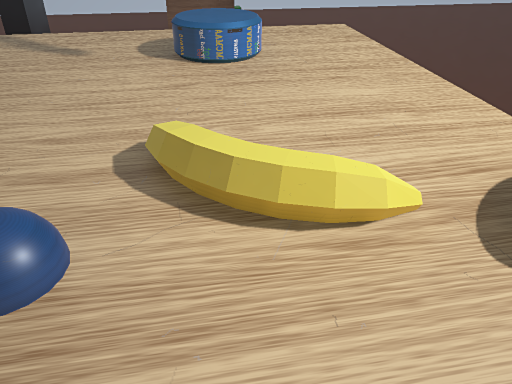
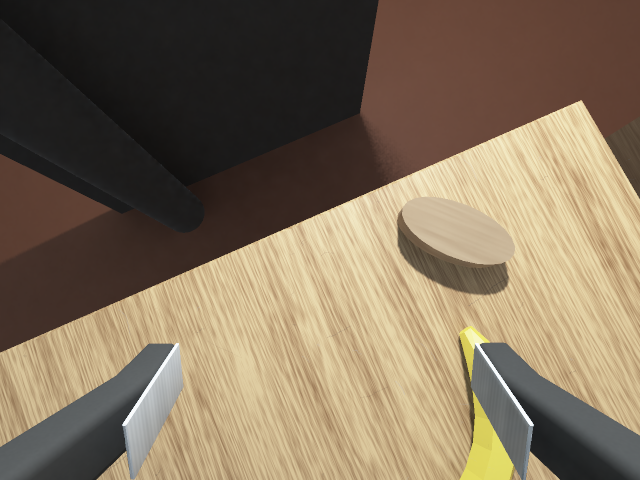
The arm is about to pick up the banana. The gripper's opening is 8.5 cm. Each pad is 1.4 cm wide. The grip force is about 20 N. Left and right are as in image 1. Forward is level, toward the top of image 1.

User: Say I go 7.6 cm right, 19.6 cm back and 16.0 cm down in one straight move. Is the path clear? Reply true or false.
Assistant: true
